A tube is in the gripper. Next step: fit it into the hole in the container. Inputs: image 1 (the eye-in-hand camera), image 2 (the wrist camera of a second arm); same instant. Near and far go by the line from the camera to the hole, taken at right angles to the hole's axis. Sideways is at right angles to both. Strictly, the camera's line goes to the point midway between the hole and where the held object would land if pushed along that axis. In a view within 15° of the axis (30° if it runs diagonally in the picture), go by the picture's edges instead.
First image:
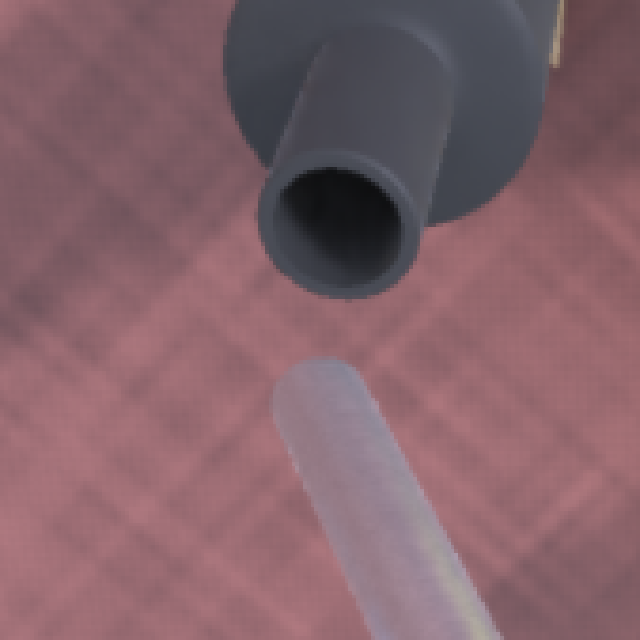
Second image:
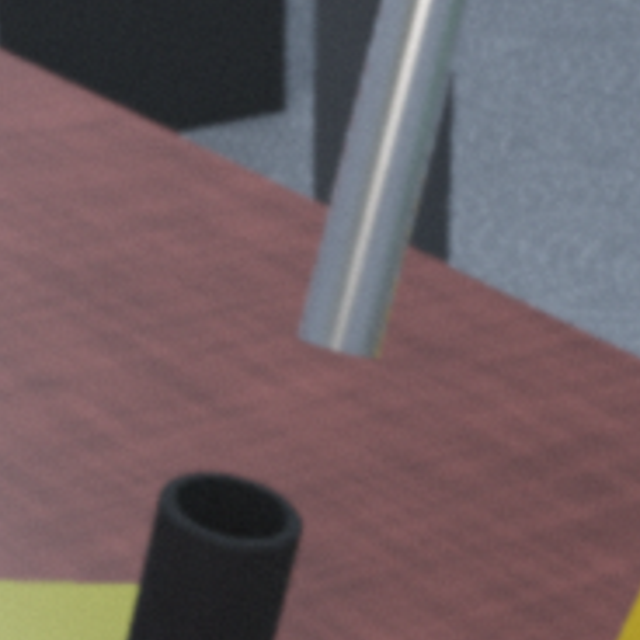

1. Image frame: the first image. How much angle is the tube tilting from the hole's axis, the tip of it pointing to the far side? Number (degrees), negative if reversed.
9

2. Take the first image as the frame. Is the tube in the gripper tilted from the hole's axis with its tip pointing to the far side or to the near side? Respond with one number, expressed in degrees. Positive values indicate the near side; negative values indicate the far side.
-9

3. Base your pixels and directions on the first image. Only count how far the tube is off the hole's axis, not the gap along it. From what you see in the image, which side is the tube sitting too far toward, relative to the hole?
The right

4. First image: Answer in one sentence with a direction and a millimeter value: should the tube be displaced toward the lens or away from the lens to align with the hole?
It should be displaced 5.7 mm toward the lens.

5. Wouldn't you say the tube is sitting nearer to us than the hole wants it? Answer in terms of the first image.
No

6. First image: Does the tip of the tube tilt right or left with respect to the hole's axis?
left

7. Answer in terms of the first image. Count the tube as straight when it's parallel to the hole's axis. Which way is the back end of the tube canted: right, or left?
It's canted right.
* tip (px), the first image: (319, 401)
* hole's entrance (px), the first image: (338, 228)
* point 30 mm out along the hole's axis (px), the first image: (284, 396)
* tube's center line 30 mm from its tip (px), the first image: (412, 589)
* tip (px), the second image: (337, 347)
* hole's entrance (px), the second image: (231, 507)
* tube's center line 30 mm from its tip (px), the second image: (414, 47)
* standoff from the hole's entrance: 19.9 mm
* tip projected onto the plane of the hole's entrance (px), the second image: (293, 523)
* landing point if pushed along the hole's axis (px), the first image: (351, 291)
